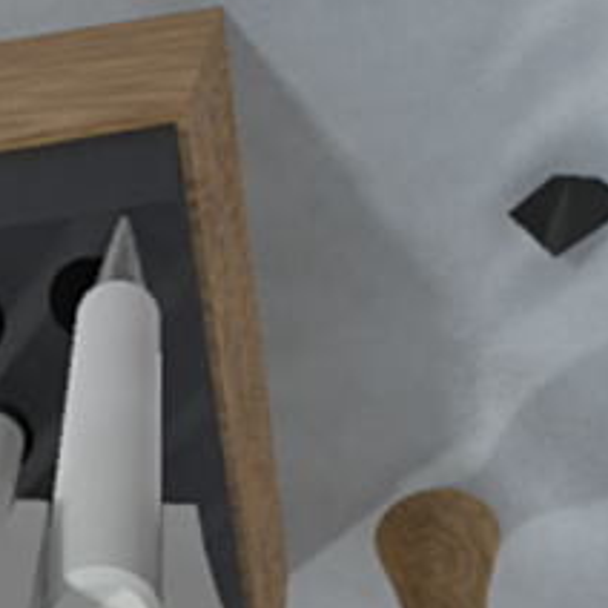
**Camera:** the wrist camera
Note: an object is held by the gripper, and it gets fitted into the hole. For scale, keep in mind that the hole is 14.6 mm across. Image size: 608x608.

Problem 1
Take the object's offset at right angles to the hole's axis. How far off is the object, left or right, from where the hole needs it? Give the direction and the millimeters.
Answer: 3.7 mm right
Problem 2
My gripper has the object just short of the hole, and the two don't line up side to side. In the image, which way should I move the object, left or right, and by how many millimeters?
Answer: Left, 3.7 mm
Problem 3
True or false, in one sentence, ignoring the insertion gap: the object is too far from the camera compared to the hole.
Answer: False, it is not too far from the camera.
